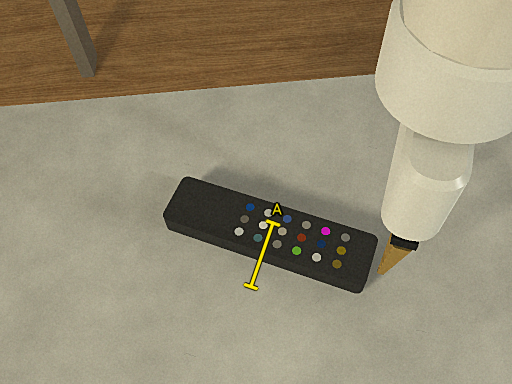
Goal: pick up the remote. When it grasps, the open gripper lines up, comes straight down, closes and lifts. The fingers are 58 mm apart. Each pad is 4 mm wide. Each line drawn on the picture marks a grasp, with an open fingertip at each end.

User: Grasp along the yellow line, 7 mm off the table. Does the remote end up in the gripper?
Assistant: No

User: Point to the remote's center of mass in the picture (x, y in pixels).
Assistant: (268, 232)
